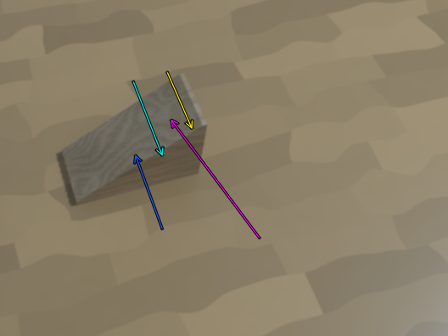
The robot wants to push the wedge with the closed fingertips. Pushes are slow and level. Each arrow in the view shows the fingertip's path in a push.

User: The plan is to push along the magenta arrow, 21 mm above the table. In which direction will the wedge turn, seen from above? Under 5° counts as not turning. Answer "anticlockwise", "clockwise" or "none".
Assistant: anticlockwise
